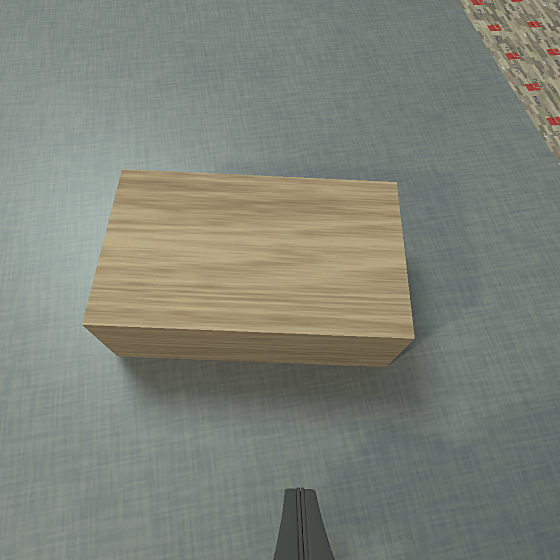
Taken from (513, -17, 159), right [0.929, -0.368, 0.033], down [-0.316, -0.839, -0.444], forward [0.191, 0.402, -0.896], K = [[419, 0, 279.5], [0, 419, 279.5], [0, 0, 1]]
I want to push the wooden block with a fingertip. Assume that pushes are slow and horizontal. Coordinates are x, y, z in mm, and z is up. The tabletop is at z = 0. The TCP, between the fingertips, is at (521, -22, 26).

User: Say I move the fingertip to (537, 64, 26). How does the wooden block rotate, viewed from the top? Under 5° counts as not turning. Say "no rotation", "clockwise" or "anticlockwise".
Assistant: no rotation
